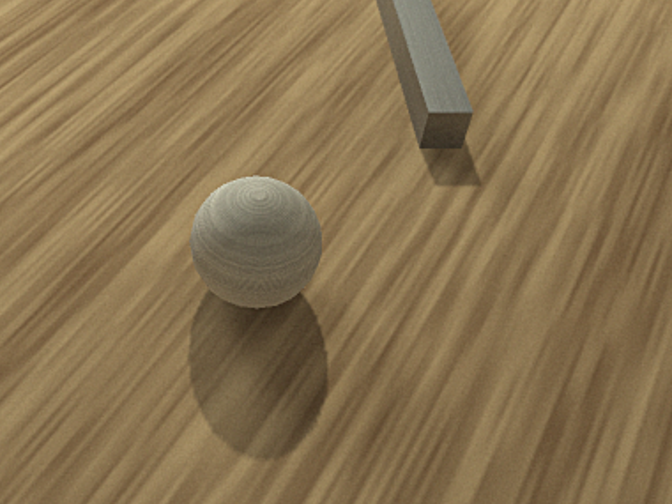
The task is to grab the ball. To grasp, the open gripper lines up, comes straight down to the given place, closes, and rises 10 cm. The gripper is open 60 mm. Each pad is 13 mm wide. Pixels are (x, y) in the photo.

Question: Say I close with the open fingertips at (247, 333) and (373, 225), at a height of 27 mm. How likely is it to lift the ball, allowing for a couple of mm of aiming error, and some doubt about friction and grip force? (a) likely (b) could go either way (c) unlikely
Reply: c
